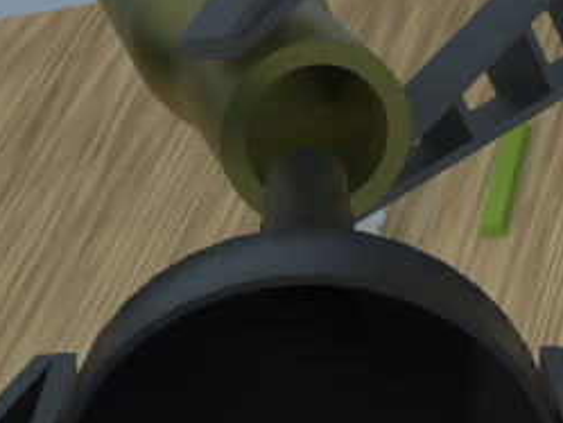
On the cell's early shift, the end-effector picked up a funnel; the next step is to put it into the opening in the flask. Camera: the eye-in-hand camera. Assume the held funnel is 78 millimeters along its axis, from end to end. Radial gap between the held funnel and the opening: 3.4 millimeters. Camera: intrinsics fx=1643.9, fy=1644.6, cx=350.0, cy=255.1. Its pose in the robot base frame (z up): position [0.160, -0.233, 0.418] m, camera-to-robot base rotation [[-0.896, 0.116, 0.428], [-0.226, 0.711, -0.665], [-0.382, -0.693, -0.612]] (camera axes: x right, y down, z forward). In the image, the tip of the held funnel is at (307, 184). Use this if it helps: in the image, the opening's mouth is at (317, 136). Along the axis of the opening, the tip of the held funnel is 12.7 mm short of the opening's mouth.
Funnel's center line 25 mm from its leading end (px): (307, 261)

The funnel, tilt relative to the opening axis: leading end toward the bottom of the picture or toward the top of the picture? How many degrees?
Up, 1°
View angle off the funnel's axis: 20°
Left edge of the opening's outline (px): (244, 141)
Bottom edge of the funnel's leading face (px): (307, 222)
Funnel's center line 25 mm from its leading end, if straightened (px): (360, 256)
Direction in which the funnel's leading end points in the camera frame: [-0.03, -0.38, 0.93]

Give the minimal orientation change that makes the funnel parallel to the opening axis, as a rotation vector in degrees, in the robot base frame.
[-3, -5, 12]

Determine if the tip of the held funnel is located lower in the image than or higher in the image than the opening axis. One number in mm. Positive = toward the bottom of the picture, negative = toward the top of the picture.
2.1

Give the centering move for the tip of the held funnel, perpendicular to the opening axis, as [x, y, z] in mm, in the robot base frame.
[-4.0, -2.9, -0.2]
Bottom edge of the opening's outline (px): (317, 205)
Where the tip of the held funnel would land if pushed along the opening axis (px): (284, 154)
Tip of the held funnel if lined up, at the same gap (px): (341, 165)
